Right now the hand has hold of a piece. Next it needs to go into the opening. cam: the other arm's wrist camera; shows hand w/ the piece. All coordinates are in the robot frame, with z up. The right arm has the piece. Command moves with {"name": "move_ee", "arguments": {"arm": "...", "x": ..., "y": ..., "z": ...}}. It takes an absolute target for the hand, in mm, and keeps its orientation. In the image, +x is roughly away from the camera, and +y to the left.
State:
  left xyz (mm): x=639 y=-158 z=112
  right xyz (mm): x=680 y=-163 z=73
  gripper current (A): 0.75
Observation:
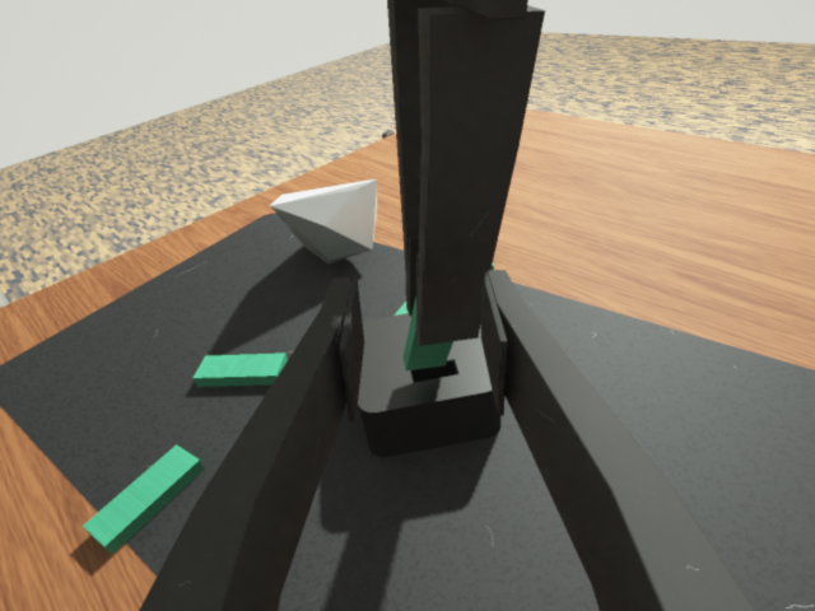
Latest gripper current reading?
0.75 A
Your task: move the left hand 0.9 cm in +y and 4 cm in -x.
{"name": "move_ee", "arguments": {"arm": "left", "x": 599, "y": -149, "z": 112}}
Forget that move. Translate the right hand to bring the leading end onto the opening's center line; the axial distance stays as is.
{"name": "move_ee", "arguments": {"arm": "right", "x": 680, "y": -167, "z": 73}}
